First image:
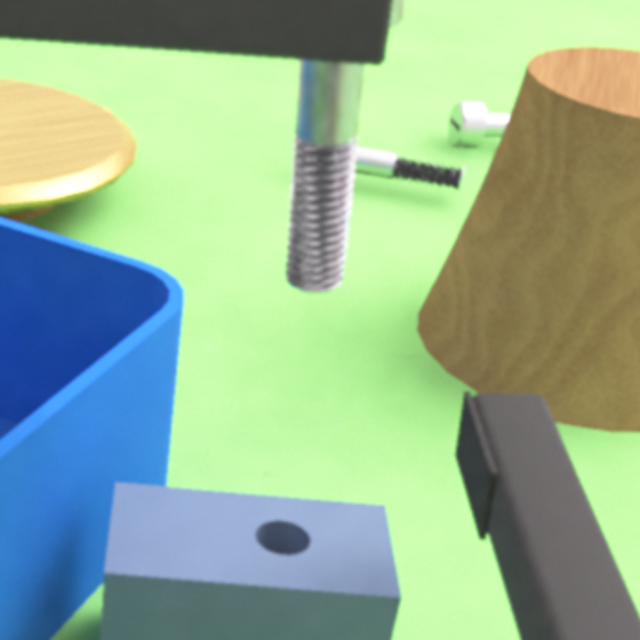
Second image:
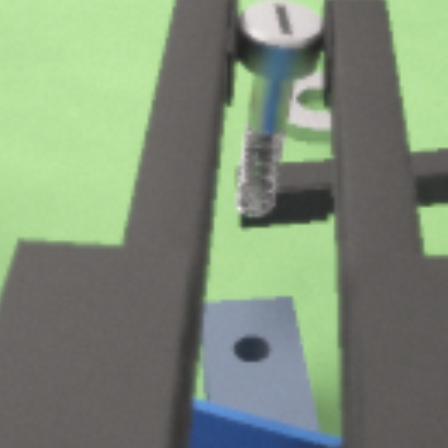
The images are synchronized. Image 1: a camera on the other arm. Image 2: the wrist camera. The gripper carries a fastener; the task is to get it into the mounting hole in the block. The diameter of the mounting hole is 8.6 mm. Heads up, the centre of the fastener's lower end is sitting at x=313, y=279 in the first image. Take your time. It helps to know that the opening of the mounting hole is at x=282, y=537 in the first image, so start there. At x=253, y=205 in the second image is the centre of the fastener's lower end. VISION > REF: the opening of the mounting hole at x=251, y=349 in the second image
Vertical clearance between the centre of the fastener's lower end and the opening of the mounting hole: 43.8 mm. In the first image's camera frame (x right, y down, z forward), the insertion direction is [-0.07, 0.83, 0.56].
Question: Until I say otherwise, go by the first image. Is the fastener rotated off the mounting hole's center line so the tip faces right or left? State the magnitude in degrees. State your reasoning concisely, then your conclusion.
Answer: Tip at x=313, y=279
20 mm back along its center line: x=325, y=140
If it were straight, that would be at x=336, y=134
The difference has a component of 10.1 px left
At about 8.11 px/mm, that's 10.1 / 8.11 = 1.2 mm
Its top leans asin(1.2 / 20) = 3° that way, so its tip points right
=> 3 degrees right

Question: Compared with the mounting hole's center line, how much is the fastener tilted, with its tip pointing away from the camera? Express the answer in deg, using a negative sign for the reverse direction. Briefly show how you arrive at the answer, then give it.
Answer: If it were straight, the fastener would be seen about 64° from end-on
It's seen about 58° from end-on
Its top leans 64 - 58 = 6° toward the camera, so its tip points away from the camera
=> 6
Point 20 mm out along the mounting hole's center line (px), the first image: x=300, y=429
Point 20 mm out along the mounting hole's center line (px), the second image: x=253, y=286
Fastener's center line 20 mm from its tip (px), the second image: x=266, y=126
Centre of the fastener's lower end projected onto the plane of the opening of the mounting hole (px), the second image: x=250, y=353
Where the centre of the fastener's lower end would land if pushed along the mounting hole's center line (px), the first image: x=273, y=535

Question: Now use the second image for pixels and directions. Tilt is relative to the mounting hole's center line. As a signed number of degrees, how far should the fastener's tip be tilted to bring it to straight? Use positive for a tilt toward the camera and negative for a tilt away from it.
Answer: +4°
